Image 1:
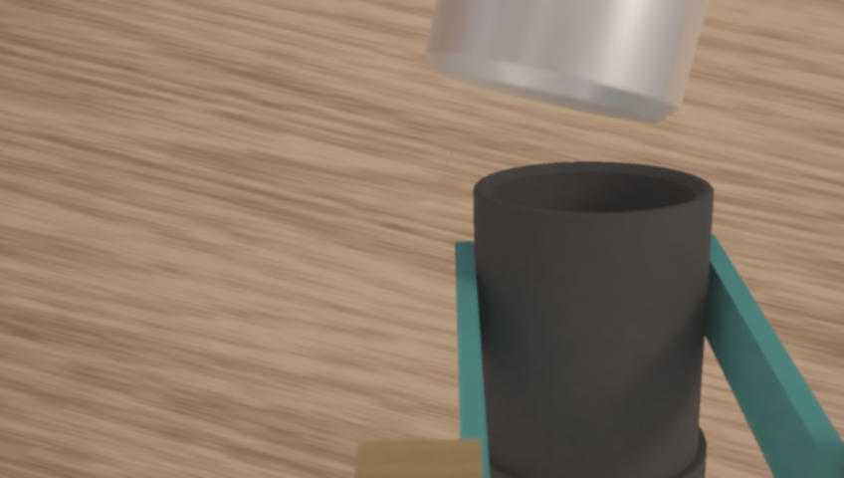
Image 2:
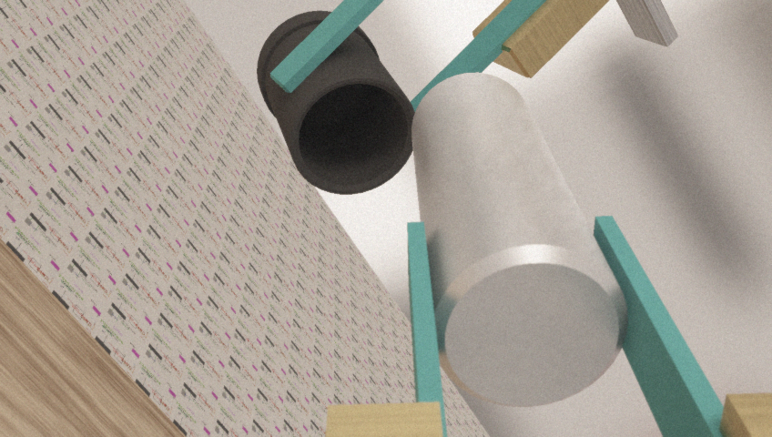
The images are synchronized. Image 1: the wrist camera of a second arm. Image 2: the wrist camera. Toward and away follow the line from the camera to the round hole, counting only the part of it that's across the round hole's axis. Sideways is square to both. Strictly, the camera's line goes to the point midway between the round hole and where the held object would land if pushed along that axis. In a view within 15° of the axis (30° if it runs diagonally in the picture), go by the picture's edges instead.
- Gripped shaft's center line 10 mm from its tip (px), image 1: [565, 17]
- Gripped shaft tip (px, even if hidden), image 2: [470, 128]
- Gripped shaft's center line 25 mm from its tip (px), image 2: [481, 164]
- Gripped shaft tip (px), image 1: [545, 98]
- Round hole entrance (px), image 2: [355, 138]
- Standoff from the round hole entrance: 17 mm

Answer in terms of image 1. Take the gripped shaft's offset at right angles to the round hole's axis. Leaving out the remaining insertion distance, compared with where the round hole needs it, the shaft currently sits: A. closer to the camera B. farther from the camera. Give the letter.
A

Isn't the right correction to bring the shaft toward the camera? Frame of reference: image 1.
No
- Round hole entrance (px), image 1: [590, 184]

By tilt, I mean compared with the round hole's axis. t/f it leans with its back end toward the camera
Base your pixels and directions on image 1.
false
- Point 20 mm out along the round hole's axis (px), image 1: [593, 56]
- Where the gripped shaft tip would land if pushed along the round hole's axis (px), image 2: [448, 101]
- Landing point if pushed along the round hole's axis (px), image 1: [544, 233]

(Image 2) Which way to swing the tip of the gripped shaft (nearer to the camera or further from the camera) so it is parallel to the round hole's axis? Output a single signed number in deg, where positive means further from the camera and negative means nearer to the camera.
-14

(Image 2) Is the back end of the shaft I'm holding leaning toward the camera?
Yes.
